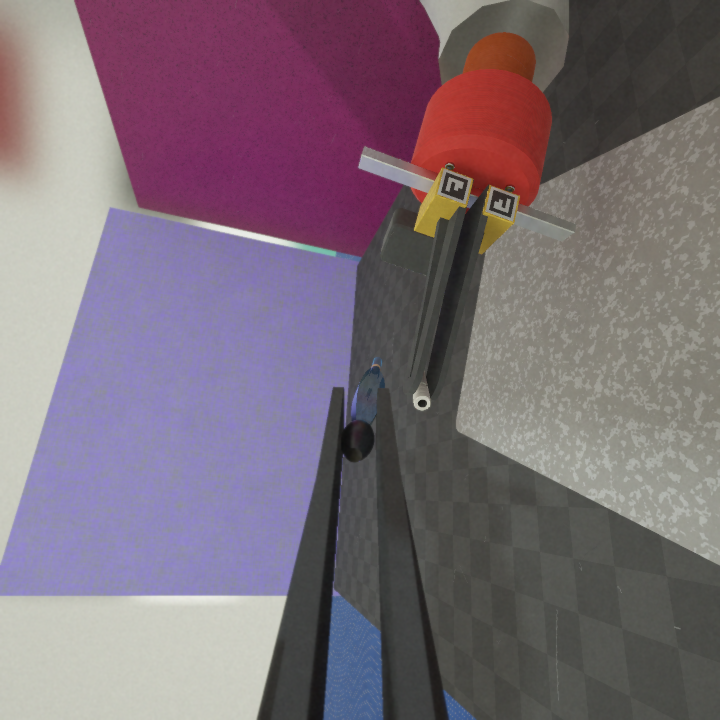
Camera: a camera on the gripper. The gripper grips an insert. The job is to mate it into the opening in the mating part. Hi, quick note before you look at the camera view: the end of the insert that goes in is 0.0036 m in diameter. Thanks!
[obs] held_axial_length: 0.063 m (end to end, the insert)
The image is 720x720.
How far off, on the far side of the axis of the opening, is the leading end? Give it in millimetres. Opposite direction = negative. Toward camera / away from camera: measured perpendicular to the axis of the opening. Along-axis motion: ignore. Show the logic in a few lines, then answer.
Leading end at (377, 360), opening at (422, 403)
Gap along the axis ≈ 17.9 mm
Pushed straight in, it lands at (378, 343)
Its miss has a component of 63.3 px nearer to the camera
Scale that way ≈ 1.98 px/mm
Offset = 63.3 / 1.98 = 32.0 mm
Final answer: -32.0
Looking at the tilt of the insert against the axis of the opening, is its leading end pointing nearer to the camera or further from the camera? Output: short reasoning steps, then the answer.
Leading end at (377, 360)
50 mm back along its center line: (360, 428)
If it were straight, that would be at (375, 434)
The difference has a component of 7.1 px nearer to the camera
At about 2.91 px/mm, that's 7.1 / 2.91 = 2.4 mm
Its back end leans asin(2.4 / 50) = 3° that way, so its leading end points further from the camera
Final answer: Further
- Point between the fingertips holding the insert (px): (360, 406)
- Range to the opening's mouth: 19.6 cm
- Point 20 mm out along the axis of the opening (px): (426, 428)
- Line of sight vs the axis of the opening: 31 degrees
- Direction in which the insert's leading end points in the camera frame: [0.14, -0.38, 0.91]
